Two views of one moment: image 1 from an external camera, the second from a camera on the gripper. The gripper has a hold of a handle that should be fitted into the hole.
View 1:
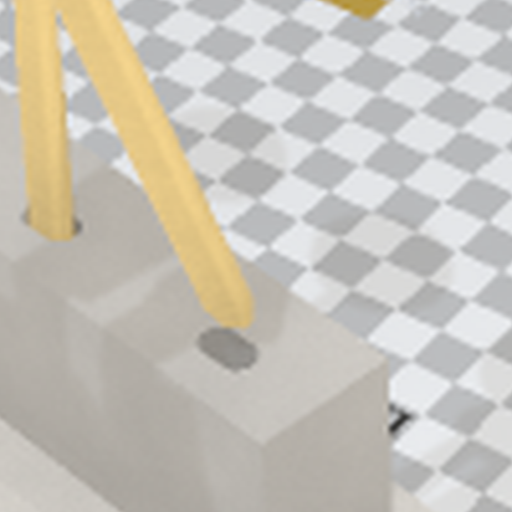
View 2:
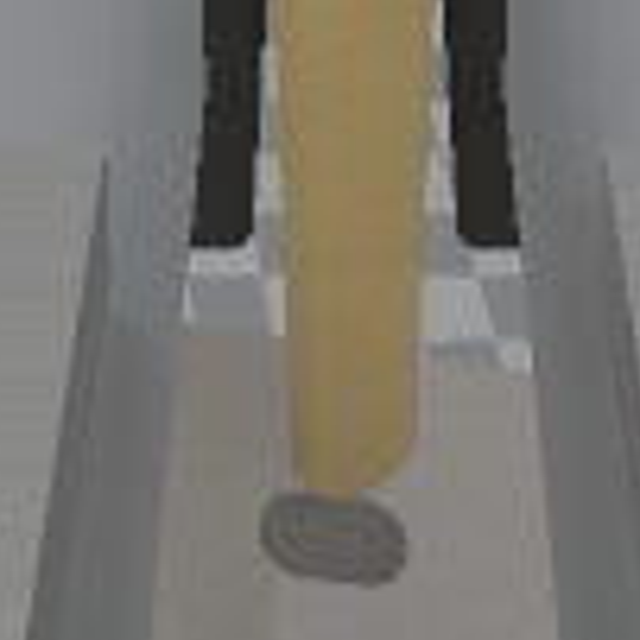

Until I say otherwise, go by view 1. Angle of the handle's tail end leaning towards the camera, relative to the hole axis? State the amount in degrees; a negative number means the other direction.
-2

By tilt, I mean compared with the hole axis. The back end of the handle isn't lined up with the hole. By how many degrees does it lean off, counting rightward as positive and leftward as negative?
-18°

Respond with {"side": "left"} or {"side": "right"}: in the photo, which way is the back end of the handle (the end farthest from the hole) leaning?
{"side": "left"}

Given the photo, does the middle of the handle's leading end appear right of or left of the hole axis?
Right

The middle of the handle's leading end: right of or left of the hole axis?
Right

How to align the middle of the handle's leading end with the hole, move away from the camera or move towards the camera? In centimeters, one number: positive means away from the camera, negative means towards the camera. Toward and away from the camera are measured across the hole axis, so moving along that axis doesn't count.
-0.08

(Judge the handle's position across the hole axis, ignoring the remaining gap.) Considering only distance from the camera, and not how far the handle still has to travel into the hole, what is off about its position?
It is too far from the camera

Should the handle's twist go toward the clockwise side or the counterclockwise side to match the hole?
clockwise

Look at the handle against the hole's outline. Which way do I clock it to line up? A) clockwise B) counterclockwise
A
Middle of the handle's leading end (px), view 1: [237, 321]
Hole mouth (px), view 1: [228, 348]
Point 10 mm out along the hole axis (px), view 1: [225, 298]
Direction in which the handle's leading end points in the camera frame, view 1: [0.35, 0.80, 0.49]
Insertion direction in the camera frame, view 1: [0.03, 0.84, 0.54]
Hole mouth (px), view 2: [333, 537]
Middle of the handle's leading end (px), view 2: [354, 473]
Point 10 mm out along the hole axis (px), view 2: [367, 444]
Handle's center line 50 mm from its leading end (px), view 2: [354, 76]
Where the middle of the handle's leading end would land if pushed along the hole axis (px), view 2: [339, 515]
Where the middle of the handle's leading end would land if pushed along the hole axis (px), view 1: [238, 344]

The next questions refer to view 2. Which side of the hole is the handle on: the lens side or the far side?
the far side

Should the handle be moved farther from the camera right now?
No
